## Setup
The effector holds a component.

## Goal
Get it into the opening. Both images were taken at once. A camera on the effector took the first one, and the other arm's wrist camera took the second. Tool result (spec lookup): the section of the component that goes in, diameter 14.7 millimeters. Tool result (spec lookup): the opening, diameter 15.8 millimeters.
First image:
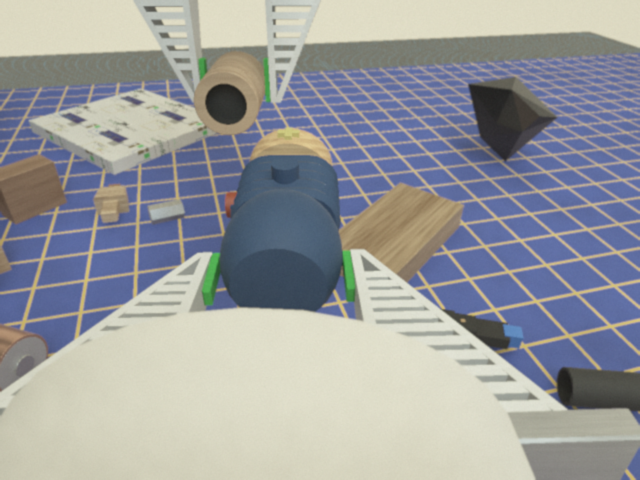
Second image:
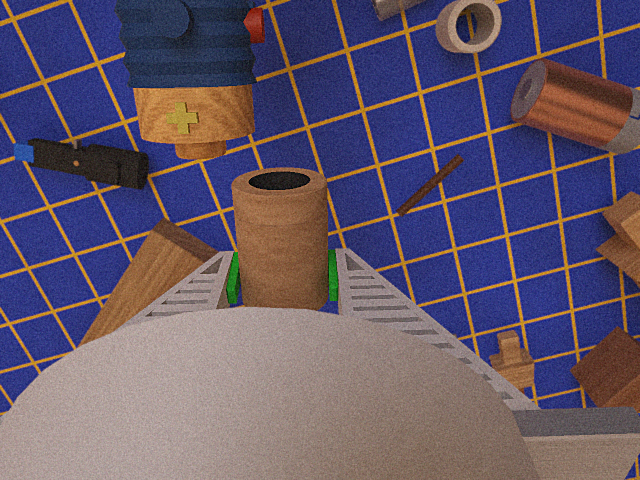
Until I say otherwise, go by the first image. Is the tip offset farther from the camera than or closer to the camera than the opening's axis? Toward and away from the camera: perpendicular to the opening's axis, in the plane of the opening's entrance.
Farther
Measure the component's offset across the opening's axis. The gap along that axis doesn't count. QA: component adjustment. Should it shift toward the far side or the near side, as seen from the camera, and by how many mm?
Near side, 13 mm
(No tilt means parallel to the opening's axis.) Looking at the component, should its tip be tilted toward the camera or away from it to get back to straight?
away
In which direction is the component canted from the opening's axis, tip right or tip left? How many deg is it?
1° left
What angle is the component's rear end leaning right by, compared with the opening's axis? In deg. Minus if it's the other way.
1
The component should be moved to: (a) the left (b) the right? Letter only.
a
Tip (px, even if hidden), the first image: (292, 160)
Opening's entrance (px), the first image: (226, 104)
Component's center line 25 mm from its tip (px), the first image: (288, 191)
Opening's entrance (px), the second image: (279, 180)
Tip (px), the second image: (201, 154)
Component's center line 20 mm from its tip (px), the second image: (193, 83)
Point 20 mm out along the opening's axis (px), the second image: (275, 100)
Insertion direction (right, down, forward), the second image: [0.01, 0.91, 0.41]
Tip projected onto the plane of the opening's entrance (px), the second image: (202, 159)
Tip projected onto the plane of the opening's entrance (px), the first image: (292, 159)
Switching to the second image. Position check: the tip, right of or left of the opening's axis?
Left
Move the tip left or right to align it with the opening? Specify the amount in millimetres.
20 mm right
